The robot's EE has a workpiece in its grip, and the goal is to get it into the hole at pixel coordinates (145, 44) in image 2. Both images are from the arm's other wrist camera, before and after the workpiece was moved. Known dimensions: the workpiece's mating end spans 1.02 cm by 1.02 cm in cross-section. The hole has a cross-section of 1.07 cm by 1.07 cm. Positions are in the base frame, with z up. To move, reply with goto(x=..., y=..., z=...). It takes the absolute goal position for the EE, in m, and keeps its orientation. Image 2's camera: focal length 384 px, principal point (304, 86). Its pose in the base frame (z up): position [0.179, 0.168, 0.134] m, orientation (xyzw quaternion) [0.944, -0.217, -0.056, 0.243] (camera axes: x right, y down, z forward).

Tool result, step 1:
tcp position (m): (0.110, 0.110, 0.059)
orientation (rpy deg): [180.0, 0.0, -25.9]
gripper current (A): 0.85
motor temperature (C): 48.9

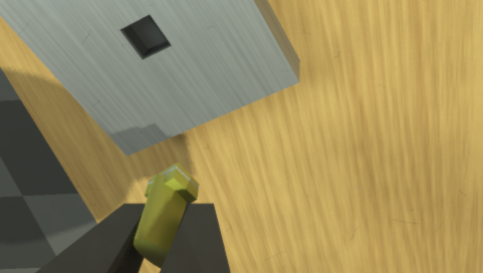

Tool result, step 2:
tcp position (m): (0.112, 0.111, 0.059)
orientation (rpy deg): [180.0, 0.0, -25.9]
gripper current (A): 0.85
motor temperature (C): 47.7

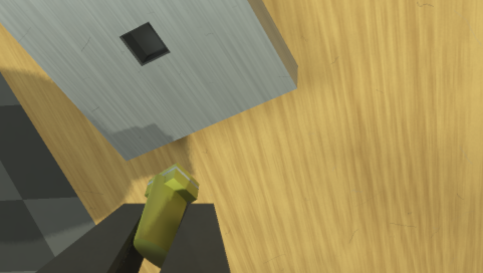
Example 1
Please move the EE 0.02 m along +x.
goto(x=0.132, y=0.111, z=0.059)
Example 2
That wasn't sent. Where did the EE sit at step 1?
(0.110, 0.110, 0.059)
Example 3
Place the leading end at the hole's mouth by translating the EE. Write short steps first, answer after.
Now at (0.112, 0.111, 0.059)
Move by (0.003, 0.034, -0.027)
x: 0.112 + 0.003 = 0.115
y: 0.111 + 0.034 = 0.145
z: 0.059 - 0.027 = 0.032
Answer: goto(x=0.115, y=0.145, z=0.032)
